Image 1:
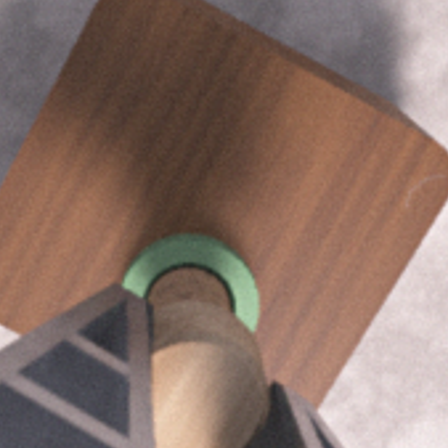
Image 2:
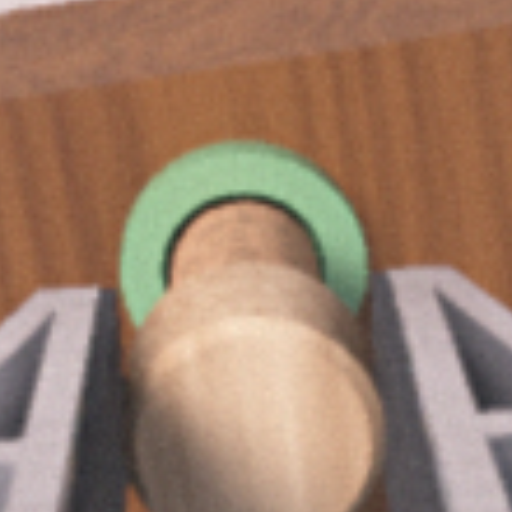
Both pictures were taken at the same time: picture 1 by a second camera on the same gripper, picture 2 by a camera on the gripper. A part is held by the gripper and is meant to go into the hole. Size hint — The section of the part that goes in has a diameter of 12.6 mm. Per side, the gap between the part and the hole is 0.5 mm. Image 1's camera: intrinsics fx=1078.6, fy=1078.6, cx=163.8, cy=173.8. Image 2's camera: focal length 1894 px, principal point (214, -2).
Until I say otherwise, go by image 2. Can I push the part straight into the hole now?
Yes. It's lined up and straight, so push it straight in.
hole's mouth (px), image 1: (188, 307)
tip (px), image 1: (188, 307)
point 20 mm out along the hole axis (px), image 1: (192, 365)
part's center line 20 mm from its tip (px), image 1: (191, 365)
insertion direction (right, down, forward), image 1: [0.00, -0.24, 0.97]
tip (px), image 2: (245, 271)
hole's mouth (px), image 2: (243, 270)
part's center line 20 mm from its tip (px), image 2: (250, 375)
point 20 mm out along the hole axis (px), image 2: (248, 375)
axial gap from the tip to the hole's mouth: 0.2 mm
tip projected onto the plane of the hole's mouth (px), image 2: (245, 270)
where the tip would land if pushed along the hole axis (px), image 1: (188, 307)
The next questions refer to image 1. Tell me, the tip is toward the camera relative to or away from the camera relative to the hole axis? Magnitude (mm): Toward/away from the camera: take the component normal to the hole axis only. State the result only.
toward, 0.1 mm
